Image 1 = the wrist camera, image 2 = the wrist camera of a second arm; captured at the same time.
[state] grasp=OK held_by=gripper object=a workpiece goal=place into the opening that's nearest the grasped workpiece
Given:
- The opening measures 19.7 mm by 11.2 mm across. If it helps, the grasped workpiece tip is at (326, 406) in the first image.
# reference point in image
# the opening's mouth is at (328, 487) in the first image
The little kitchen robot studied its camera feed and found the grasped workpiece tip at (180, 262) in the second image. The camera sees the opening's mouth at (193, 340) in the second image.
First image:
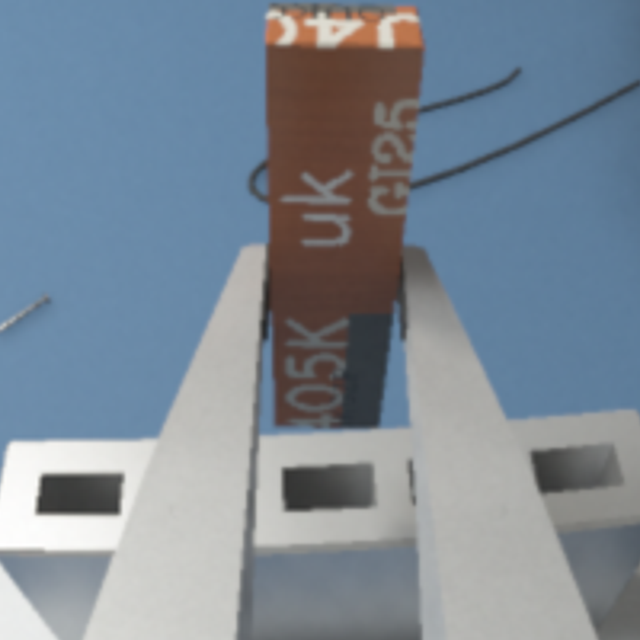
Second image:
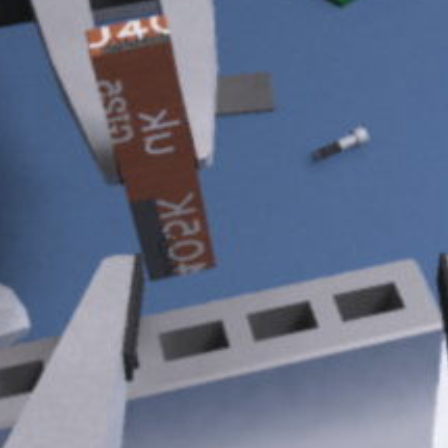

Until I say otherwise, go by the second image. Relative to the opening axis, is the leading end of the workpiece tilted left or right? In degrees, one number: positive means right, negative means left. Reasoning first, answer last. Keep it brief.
Leading end at (180, 262)
50 mm back along its center line: (148, 125)
If it were straight, that would be at (159, 123)
The difference has a component of 10.7 px left
At about 4.11 px/mm, that's 10.7 / 4.11 = 2.6 mm
Its upper end leans asin(2.6 / 50) = 3° that way, so its leading end points right
Final answer: +3
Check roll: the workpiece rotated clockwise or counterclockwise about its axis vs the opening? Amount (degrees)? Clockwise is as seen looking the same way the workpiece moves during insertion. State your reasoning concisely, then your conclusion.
Across its leading end, its midline runs from (147, 269) to (213, 255)
Matched to the opening, that would run from (147, 270) to (213, 254)
So it's rolled about 2° clockwise
Final answer: 2 degrees clockwise
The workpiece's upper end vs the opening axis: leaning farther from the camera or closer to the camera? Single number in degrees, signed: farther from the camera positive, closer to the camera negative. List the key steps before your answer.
If it were straight, the workpiece would be seen about 44° from end-on
It's seen about 44° from end-on
Its upper end leans 44 - 44 = 0°
Final answer: 0
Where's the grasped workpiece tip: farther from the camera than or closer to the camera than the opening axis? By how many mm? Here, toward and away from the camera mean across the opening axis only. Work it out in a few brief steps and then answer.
The second image: leading end at (180, 262), opening at (193, 340)
The first image: leading end at (326, 406), opening at (328, 487)
Let g be the gap along the axis, d the offset away from the second image's camera, and s the offset to the right in the second image
s ≈ -0.4 mm
In the second image it looks 22.0 mm out along the axis: 0.64 g + 0.77 d = 22.0
In the first image it looks 14.7 mm out along the axis: 0.51 g - 0.86 d + 0.07 s = 14.7
Solving: g = 32.1 mm, d = 1.9 mm
Final answer: 1.9 mm farther
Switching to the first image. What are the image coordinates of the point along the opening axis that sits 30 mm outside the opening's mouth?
(325, 404)
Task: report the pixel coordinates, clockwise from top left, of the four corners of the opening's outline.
(281, 467), (373, 462), (377, 507), (282, 512)
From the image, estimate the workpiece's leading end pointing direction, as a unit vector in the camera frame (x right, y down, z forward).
[-0.02, 0.71, 0.70]
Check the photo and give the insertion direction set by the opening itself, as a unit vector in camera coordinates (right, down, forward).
[0.03, 0.71, 0.70]
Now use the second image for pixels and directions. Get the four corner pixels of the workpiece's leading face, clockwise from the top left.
(144, 256), (210, 242), (216, 268), (149, 282)
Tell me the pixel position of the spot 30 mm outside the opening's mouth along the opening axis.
(183, 272)
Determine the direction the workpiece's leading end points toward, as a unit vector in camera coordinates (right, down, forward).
[0.10, 0.67, 0.74]
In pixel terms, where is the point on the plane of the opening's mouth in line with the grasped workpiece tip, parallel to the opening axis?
(191, 336)
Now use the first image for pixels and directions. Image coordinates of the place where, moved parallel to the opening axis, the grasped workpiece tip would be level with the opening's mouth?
(330, 494)
